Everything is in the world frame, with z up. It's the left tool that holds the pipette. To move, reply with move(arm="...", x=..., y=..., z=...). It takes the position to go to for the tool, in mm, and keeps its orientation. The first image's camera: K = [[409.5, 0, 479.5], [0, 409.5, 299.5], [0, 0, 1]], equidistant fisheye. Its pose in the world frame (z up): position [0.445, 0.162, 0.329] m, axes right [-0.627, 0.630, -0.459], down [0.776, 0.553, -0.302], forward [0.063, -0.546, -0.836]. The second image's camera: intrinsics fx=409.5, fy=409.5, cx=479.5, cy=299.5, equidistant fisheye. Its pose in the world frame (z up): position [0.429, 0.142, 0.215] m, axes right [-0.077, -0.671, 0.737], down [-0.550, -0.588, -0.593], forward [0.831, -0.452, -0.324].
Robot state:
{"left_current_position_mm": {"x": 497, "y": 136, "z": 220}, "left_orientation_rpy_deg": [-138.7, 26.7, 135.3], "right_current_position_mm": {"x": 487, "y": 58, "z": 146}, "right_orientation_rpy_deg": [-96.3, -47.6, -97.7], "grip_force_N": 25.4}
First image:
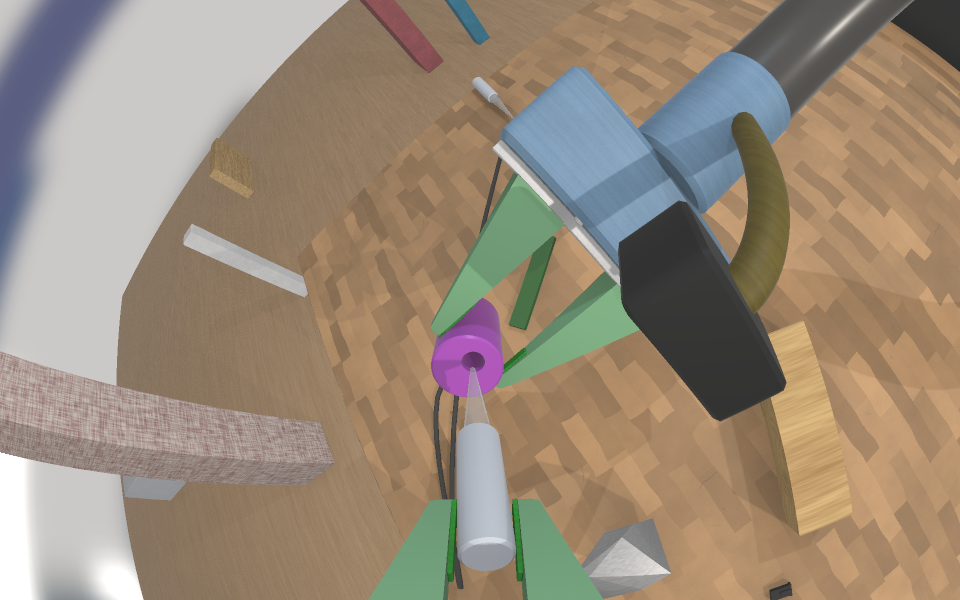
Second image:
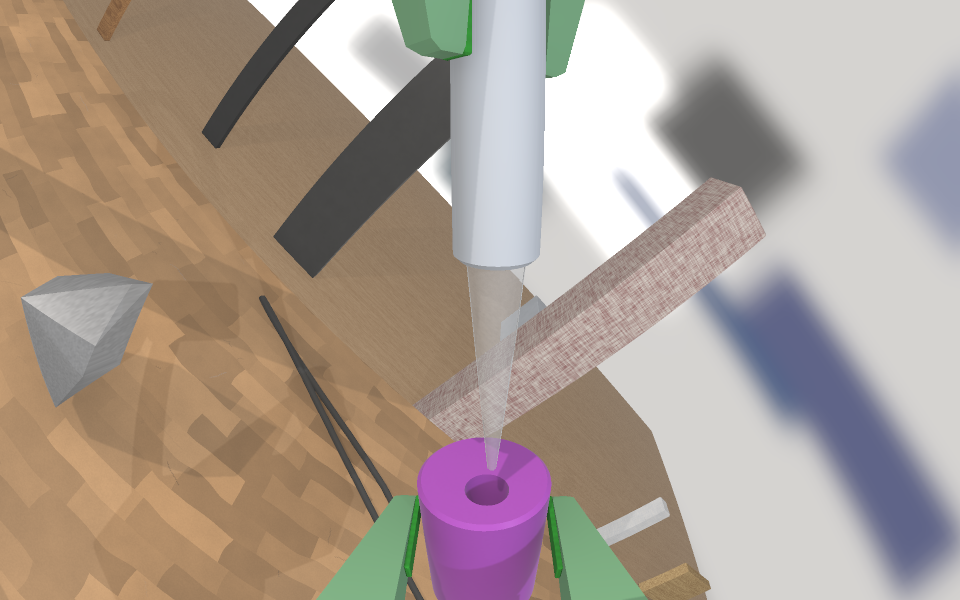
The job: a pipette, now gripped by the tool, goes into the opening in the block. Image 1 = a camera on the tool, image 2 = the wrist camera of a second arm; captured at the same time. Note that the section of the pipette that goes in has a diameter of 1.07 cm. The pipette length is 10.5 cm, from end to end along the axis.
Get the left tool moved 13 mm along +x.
move(arm="left", x=510, y=136, z=220)
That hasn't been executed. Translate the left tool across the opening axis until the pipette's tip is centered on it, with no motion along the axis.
move(arm="left", x=498, y=136, z=219)
